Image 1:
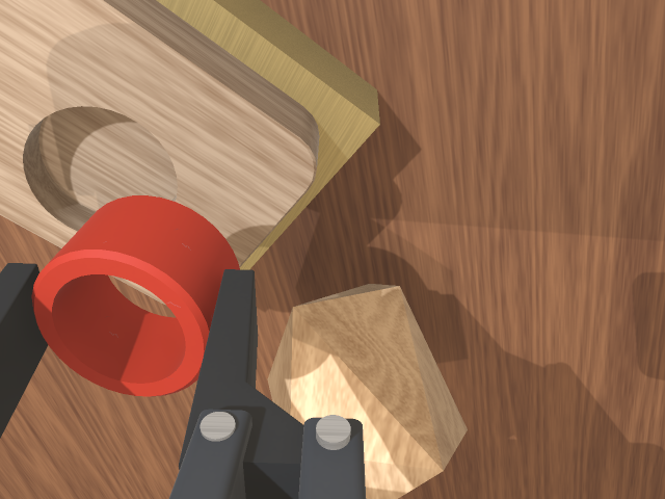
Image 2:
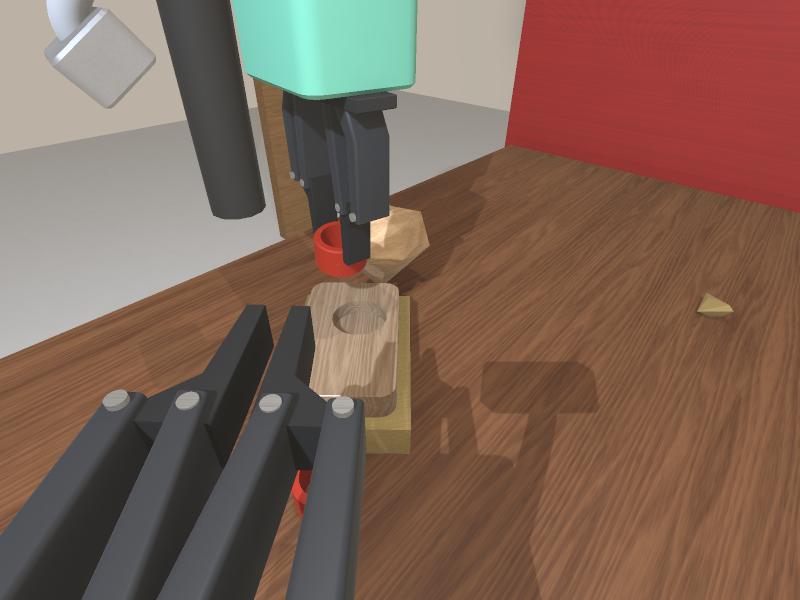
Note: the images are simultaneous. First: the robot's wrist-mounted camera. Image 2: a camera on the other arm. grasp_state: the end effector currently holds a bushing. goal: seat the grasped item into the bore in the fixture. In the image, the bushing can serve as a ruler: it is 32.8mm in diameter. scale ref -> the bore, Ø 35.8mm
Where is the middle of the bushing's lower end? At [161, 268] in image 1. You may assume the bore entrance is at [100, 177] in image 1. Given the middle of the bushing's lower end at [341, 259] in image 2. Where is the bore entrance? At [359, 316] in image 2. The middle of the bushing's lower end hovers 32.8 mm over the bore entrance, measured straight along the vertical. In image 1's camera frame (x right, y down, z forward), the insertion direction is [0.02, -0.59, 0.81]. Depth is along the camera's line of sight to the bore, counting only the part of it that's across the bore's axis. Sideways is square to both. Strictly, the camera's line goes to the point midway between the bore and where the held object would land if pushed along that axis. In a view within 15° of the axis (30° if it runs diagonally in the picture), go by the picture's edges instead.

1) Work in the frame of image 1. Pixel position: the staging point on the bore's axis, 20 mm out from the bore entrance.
[73, 224]

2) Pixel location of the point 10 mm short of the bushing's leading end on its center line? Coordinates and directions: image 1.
[140, 299]

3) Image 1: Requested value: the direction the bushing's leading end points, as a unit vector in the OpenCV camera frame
[0.18, -0.54, 0.82]

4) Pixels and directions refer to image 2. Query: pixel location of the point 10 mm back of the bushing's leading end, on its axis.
[341, 247]

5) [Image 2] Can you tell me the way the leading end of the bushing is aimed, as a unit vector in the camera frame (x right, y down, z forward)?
[-0.07, 0.71, 0.70]

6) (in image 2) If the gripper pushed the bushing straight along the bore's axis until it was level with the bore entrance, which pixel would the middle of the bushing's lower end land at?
[344, 300]

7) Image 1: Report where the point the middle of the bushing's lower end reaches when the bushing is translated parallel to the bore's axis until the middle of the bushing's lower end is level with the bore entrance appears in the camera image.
[192, 184]

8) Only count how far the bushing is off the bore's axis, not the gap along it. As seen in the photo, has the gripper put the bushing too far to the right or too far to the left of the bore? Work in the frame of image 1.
It has put it too far to the right.

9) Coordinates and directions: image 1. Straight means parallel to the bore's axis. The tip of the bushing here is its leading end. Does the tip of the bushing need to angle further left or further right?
Further left

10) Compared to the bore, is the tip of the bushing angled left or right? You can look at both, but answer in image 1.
Right.

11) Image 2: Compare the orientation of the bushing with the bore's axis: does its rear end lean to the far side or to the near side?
Near side

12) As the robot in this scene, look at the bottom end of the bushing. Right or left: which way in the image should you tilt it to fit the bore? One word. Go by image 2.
right

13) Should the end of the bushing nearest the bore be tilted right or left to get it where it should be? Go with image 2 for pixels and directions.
right
